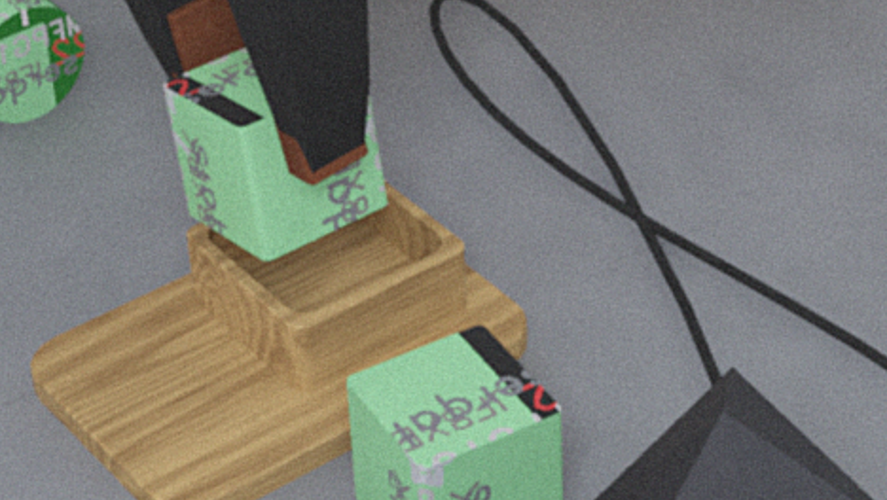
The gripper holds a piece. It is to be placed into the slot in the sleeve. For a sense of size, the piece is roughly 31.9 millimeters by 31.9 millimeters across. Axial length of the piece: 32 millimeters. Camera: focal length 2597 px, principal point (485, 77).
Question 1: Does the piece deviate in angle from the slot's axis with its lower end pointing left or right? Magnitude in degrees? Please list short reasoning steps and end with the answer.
Lower end at (288, 209)
20 mm back along its center line: (272, 127)
If it were straight, that would be at (281, 132)
The difference has a component of 7.7 px left
At about 4.76 px/mm, that's 7.7 / 4.76 = 1.6 mm
Its back end leans asin(1.6 / 20) = 5° that way, so its lower end points right
Answer: Right, 5 deg

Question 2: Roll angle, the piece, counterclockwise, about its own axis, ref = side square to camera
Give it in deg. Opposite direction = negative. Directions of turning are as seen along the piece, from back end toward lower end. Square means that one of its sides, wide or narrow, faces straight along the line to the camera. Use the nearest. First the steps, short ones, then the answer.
Across its lower end, its midline runs from (226, 238) to (348, 180)
Square to the camera, that would run from (214, 223) to (361, 195)
So it's rolled about 28° counterclockwise
Answer: 28

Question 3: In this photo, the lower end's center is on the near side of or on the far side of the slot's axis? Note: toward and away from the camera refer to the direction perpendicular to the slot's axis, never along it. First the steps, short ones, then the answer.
Lower end at (288, 209), slot at (324, 237)
Gap along the axis ≈ 10.6 mm
Pushed straight in, it lands at (292, 248)
Its miss has a component of 7.2 px to the near side
Scale that way ≈ 2.79 px/mm
Offset = 7.2 / 2.79 = 2.6 mm
Answer: Near side

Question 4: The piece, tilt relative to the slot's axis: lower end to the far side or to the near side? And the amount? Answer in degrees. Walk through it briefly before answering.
If it were straight, the piece would be seen about 54° from end-on
It's seen about 62° from end-on
Its back end leans 62 - 54 = 8° to the far side, so its lower end points to the near side
Answer: Near side, 8 deg

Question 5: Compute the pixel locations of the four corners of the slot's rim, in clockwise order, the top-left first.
(198, 231), (346, 162), (451, 244), (300, 319)

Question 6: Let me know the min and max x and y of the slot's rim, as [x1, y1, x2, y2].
[198, 162, 451, 319]

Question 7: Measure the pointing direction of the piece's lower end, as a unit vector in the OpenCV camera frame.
[0.13, 0.89, 0.44]

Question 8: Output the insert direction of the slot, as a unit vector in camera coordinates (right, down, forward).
[0.03, 0.83, 0.56]
